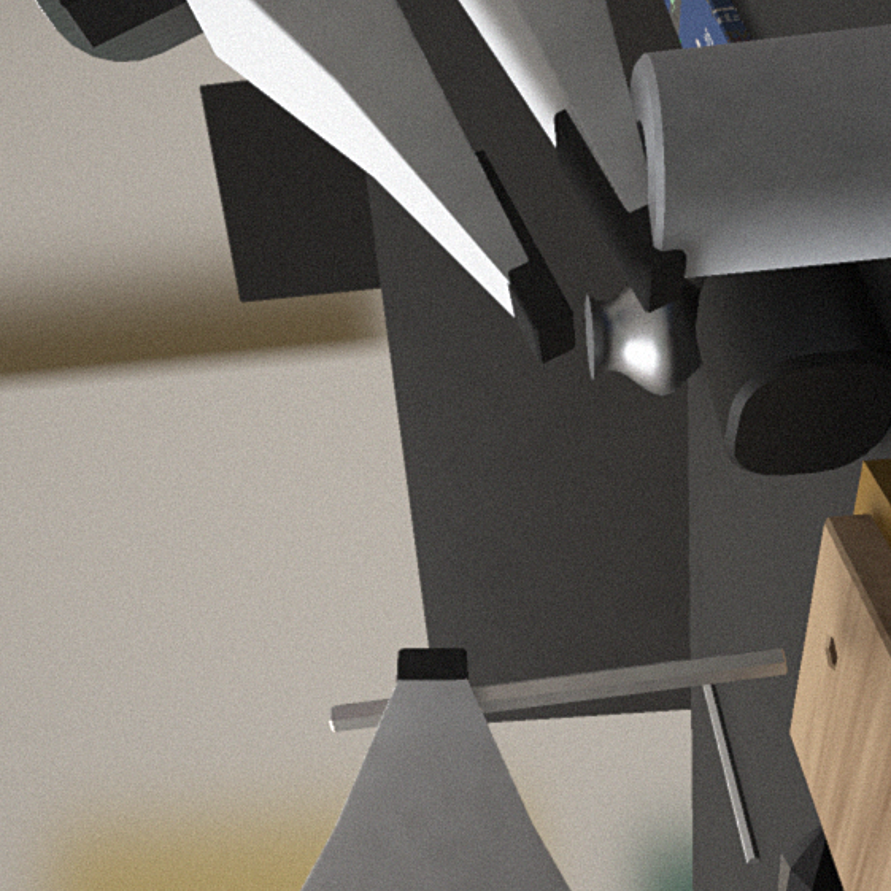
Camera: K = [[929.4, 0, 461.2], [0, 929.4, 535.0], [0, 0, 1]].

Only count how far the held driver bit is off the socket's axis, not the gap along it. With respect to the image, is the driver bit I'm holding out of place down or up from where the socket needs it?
down

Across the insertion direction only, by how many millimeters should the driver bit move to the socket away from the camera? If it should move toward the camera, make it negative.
+5.3 mm

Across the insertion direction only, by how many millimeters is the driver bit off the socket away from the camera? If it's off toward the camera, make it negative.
-5.3 mm

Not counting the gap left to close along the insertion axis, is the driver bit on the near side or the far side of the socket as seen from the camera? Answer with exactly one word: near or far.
near

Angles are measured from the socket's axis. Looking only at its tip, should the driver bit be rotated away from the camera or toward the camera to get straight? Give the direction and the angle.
Away from the camera, 3.7°

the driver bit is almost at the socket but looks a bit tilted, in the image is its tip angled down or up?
its tip is angled up.

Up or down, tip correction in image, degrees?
Down 3.5°
